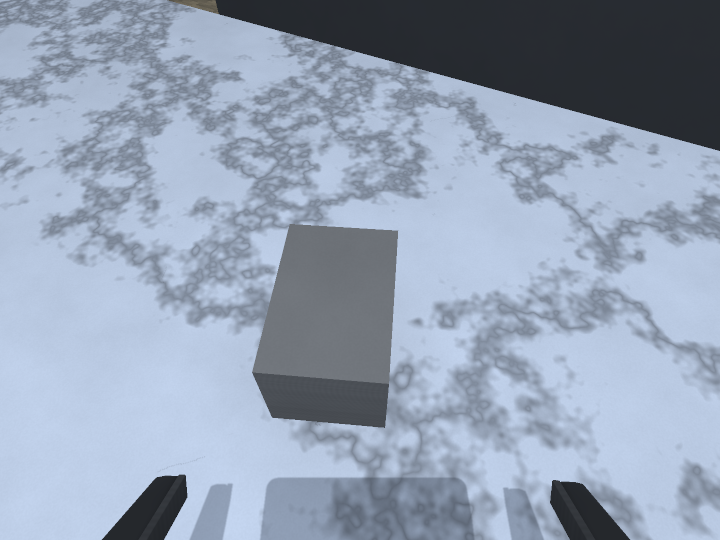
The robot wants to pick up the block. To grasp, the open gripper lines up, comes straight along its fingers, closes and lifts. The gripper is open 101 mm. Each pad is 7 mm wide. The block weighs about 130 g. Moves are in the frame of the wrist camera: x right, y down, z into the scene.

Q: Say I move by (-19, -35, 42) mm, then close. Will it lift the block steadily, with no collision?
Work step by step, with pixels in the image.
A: Open fingertips: (177, 338) and (452, 341)
Their height above the table: 42 mm
Way in: clear.
The fingers overlap it by 7 mm from their tips.
Width at the pads: 48 mm
Once gripped, the pads press on it about 10° from head-on.
Weight: about 130 g
Center of mass: (336, 322)
The pads can hold that.
Answer: Yes

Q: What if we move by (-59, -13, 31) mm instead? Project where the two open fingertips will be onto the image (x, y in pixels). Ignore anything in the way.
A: (49, 407) and (340, 411)

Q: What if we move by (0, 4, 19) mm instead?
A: (208, 469) and (526, 474)

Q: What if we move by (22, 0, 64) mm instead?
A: (297, 414) and (540, 417)

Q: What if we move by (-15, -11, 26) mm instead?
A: (170, 418) and (473, 422)

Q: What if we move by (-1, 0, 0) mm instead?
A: (184, 485) and (548, 490)

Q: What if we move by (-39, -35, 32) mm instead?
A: (110, 343) and (400, 346)
